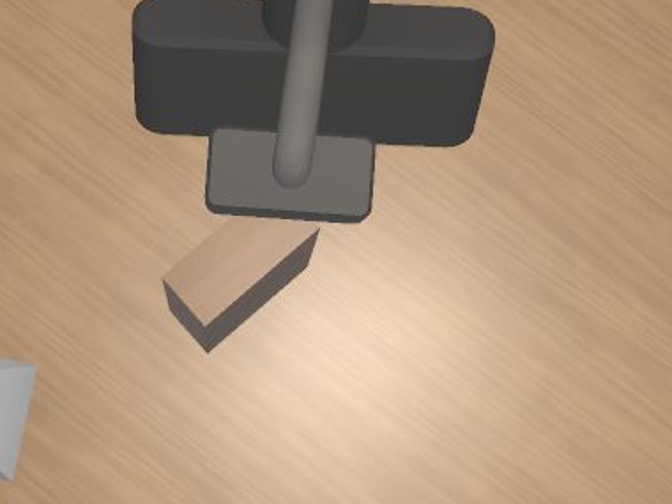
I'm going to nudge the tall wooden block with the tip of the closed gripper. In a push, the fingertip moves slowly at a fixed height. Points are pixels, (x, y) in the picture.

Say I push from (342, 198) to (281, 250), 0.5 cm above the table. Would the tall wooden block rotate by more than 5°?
No
